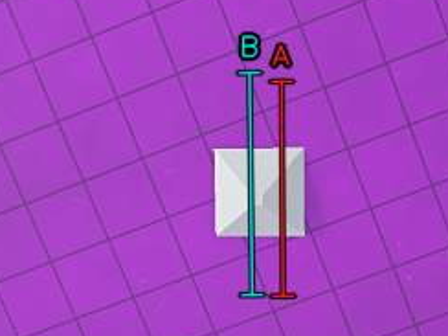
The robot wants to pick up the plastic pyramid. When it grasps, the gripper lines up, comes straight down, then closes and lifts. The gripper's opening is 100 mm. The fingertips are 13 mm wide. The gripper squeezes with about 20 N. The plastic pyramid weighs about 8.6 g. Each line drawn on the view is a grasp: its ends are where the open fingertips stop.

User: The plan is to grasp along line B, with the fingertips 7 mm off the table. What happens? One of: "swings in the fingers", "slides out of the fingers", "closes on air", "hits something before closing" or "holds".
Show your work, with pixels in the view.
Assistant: Open fingertips: [249, 72] and [252, 295]
Way in: clear.
The fingers overlap it by 8 mm from their tips.
They meet a corner or a slope.
That's too steep for friction to hold.
Answer: slides out of the fingers
